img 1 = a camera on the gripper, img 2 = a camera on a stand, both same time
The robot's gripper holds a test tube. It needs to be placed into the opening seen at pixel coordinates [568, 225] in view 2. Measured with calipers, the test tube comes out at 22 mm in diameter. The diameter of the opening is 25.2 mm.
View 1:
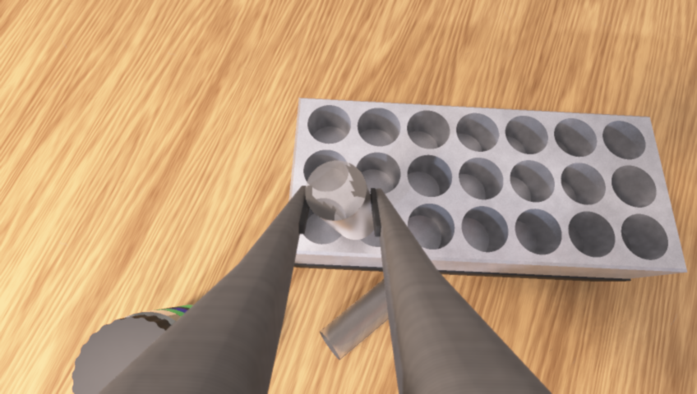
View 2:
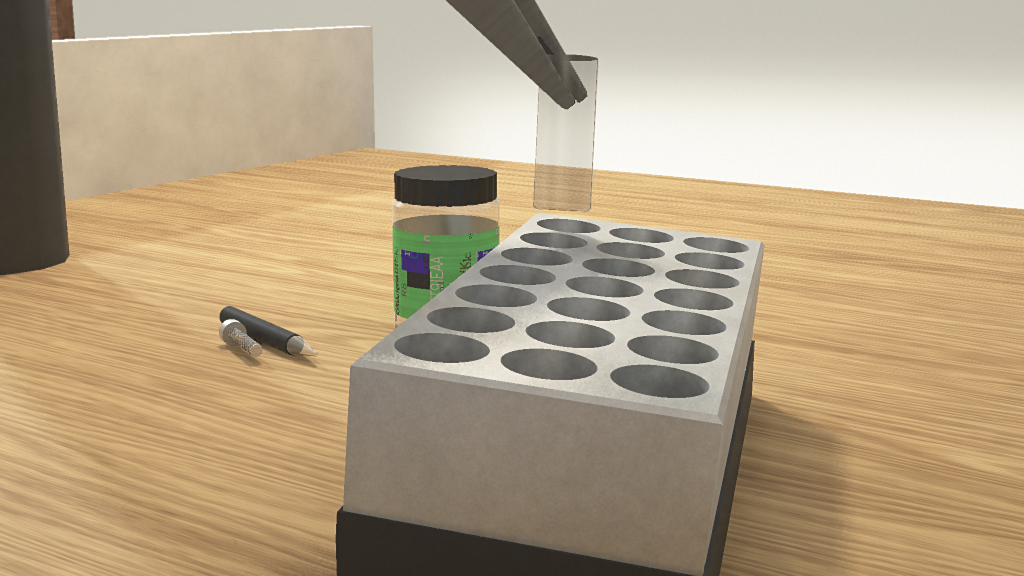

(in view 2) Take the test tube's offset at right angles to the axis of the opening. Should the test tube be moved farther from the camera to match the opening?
Yes
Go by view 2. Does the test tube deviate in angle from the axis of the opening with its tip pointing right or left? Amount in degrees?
Right, 3°
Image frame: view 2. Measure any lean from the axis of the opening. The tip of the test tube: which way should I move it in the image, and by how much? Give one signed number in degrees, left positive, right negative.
3°
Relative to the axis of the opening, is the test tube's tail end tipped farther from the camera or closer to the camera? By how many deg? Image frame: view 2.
Farther, 11°
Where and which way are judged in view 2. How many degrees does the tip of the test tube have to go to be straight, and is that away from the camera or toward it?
11°, away from the camera
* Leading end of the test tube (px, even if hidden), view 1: [356, 218]
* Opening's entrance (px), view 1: [322, 220]
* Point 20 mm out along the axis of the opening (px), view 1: [321, 210]
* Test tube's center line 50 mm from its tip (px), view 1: [338, 194]
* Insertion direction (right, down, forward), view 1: [-0.03, 0.30, 0.95]
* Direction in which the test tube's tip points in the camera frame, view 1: [0.15, 0.23, 0.96]
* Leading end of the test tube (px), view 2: [562, 210]
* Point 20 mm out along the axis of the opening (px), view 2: [573, 175]
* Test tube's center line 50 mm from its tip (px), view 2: [568, 76]
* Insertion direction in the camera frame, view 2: [-0.08, 0.96, 0.26]
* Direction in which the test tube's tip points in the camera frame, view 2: [-0.04, 1.00, 0.07]
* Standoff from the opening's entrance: 9 mm
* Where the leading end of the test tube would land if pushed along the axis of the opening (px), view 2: [559, 234]
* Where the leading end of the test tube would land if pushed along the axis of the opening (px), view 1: [355, 222]
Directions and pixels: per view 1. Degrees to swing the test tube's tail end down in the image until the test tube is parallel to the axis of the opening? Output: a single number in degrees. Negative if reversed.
-4
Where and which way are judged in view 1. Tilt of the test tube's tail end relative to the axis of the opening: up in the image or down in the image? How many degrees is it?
Down, 4°
